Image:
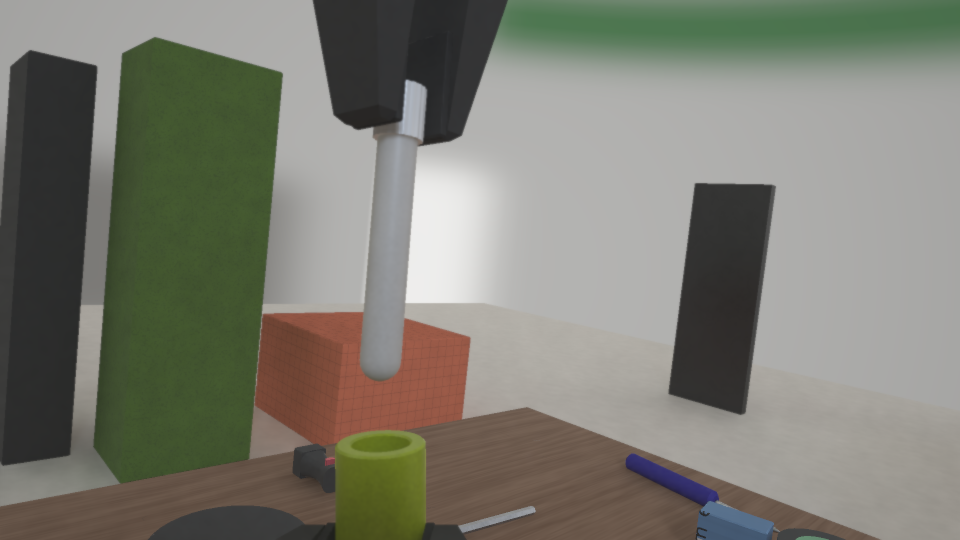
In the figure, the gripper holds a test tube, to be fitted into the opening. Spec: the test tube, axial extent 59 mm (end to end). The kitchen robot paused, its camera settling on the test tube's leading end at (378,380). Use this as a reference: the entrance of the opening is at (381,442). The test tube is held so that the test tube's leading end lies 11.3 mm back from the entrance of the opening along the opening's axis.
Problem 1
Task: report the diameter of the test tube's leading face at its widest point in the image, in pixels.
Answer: 19
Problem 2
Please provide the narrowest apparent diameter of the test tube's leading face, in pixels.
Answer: 3
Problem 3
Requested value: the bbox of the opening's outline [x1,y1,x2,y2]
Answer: [351, 433, 410, 451]
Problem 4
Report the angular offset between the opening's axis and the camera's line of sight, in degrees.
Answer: 73
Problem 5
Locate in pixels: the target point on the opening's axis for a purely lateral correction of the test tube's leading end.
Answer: (380,384)
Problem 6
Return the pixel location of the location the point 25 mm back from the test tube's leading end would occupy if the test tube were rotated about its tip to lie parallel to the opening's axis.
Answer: (378,254)
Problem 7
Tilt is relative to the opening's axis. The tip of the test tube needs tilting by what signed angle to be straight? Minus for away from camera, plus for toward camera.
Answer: -3°
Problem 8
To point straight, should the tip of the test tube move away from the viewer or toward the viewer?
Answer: away
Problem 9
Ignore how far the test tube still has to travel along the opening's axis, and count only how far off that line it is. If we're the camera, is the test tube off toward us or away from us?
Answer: away from us
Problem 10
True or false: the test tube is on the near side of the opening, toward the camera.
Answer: False
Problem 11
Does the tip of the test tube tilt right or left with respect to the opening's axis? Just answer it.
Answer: left
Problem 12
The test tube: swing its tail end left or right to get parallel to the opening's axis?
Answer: left
